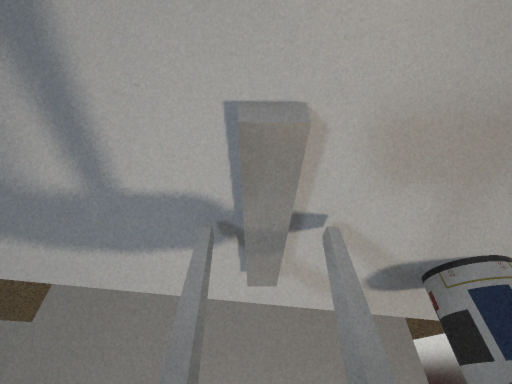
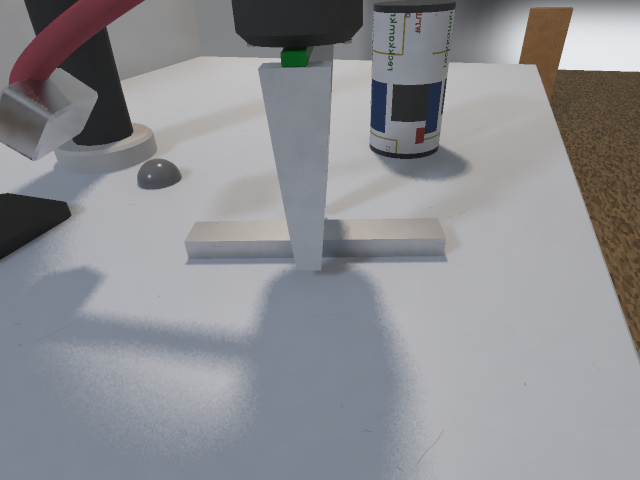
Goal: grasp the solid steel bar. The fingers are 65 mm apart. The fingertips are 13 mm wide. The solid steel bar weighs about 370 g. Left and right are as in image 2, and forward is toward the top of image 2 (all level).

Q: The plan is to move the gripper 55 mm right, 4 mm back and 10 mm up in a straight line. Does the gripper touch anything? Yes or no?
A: No
